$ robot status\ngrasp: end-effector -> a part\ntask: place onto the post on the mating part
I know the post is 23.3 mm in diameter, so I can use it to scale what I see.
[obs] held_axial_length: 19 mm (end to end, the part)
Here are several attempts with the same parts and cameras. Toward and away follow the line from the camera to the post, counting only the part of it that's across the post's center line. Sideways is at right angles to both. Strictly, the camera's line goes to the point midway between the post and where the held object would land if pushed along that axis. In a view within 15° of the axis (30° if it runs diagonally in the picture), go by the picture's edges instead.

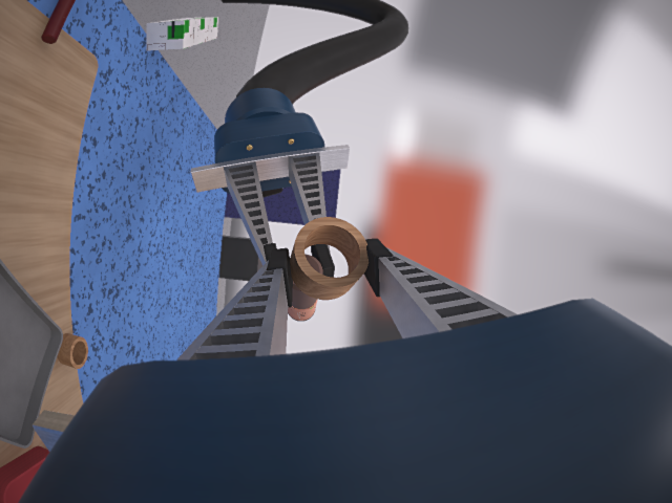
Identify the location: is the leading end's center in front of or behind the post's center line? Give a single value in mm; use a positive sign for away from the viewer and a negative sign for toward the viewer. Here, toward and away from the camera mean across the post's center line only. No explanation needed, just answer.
-7

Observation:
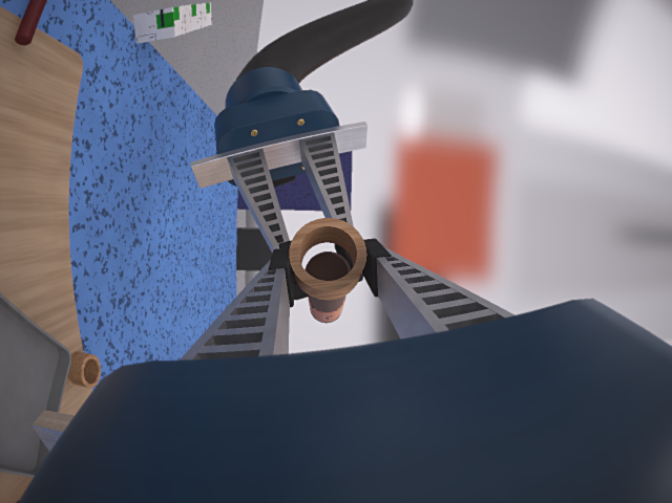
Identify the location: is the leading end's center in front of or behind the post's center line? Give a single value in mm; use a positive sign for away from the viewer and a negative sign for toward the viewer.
+2

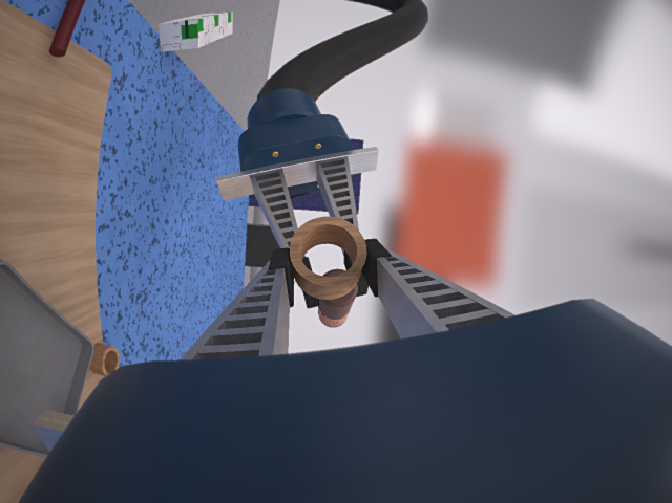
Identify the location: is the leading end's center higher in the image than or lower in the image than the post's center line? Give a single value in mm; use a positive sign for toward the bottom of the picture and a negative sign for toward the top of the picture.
-2

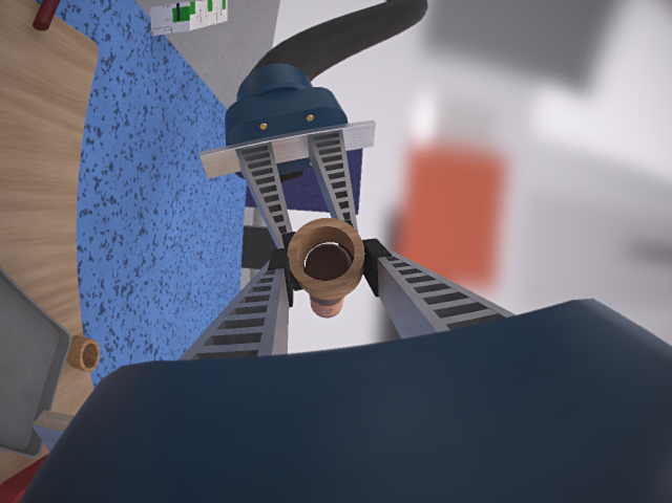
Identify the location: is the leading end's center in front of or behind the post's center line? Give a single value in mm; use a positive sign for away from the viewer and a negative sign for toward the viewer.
-2

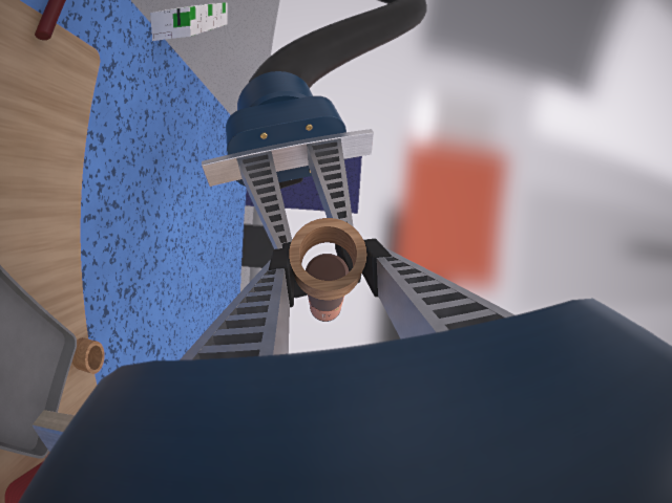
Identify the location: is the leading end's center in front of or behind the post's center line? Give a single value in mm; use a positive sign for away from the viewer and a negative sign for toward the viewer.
0

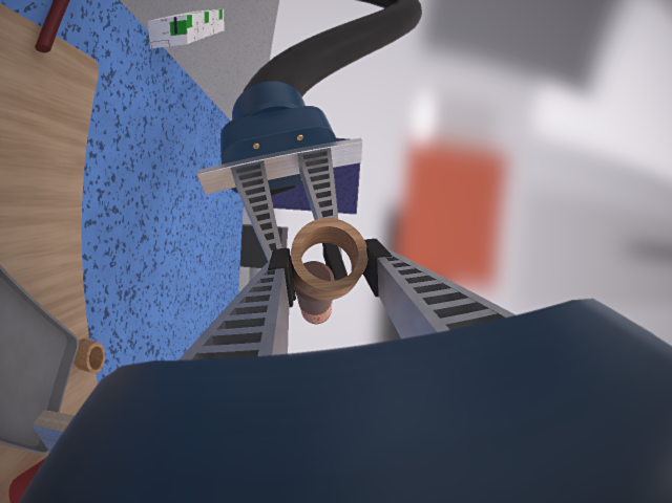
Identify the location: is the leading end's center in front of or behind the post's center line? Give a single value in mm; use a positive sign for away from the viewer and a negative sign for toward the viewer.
0

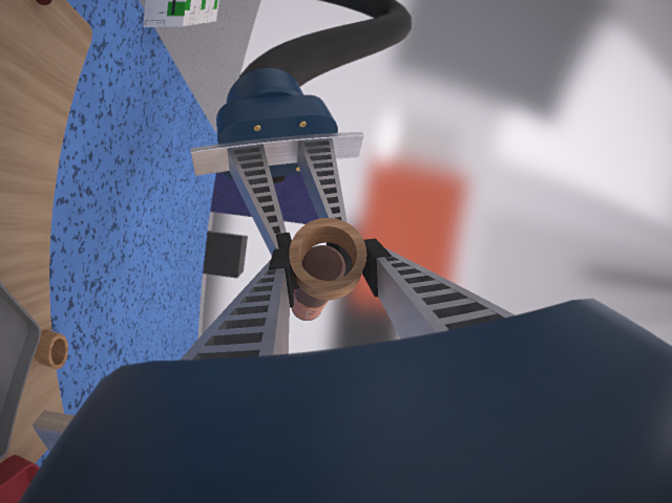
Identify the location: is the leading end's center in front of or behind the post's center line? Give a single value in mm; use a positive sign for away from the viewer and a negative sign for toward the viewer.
-3

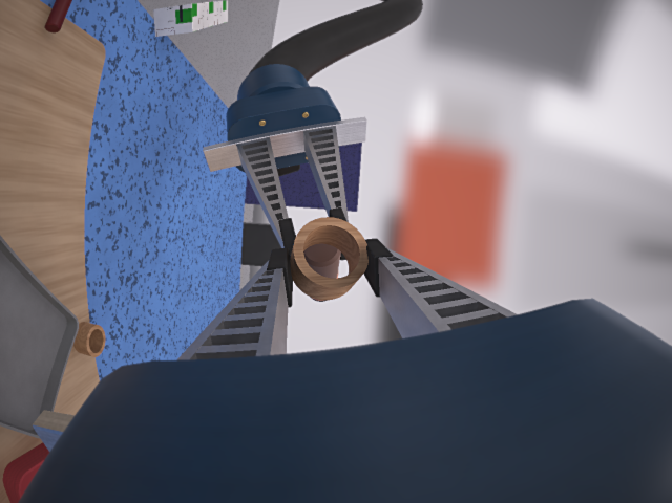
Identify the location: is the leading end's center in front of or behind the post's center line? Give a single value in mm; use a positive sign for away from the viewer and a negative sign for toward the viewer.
-17
